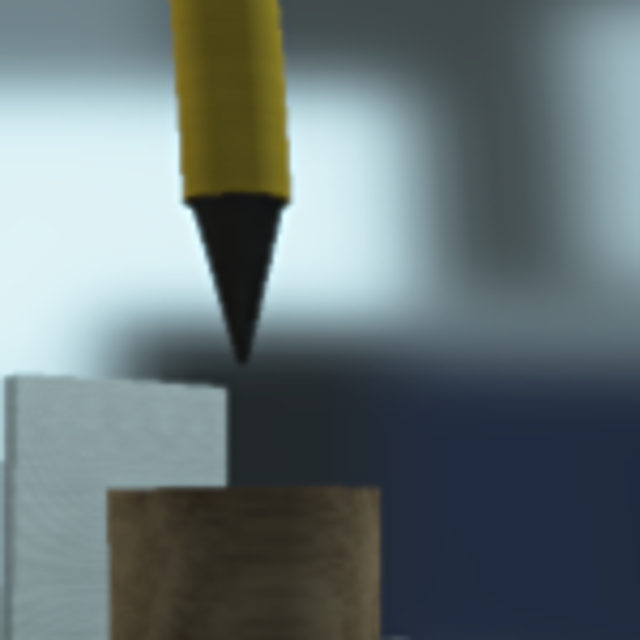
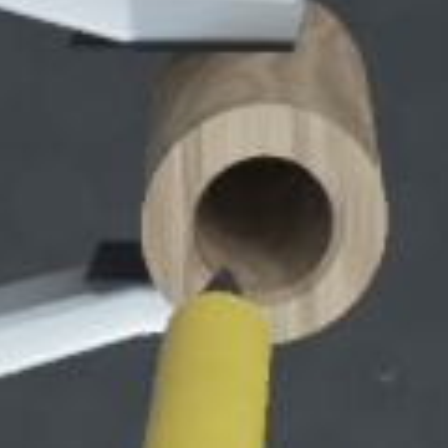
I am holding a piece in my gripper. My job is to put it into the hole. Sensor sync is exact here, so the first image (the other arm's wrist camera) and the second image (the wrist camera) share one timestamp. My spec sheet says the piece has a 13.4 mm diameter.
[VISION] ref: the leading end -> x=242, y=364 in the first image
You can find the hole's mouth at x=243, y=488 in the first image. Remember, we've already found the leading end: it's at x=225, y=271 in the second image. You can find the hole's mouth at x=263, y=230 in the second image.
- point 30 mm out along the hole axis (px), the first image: x=234, y=247
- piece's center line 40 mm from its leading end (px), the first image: x=227, y=43
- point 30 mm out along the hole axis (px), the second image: x=265, y=331
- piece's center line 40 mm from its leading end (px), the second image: x=205, y=428
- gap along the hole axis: 15 mm
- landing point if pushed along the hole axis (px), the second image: x=226, y=225
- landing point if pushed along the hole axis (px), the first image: x=245, y=488

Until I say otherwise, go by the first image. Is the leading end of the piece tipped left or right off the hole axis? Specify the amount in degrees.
left, 1 deg

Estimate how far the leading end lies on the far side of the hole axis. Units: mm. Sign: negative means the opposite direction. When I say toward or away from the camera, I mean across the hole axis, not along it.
-5

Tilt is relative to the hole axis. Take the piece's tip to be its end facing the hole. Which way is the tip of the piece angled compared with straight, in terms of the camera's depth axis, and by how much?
Away from the camera, 3°

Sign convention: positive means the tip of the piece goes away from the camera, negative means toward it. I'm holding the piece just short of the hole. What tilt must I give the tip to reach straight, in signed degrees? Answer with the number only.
-3

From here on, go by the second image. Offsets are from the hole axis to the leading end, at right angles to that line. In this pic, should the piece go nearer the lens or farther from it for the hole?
Farther
